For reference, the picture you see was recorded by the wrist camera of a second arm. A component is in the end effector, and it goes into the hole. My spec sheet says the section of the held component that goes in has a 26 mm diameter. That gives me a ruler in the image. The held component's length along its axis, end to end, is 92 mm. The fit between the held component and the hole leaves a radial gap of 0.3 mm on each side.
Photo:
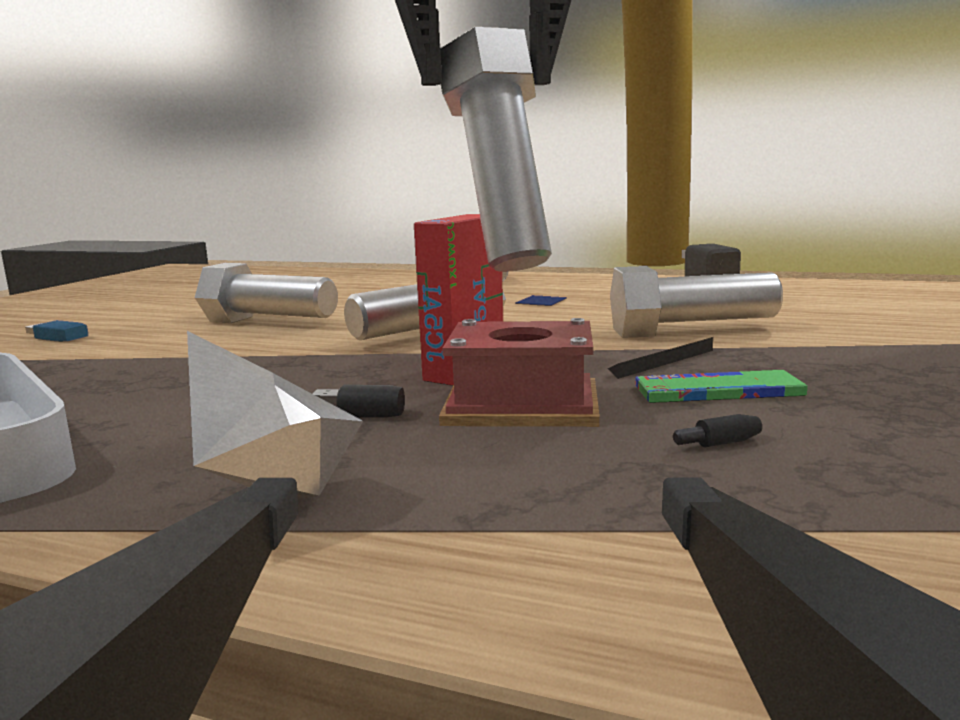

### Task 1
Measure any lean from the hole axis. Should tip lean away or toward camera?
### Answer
away
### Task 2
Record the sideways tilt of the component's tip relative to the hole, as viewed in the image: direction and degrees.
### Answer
Right, 8.8°
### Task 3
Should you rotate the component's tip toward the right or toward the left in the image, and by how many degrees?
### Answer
Toward the left, 8.8°
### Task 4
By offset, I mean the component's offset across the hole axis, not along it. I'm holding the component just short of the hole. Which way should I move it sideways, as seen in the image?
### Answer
Left.
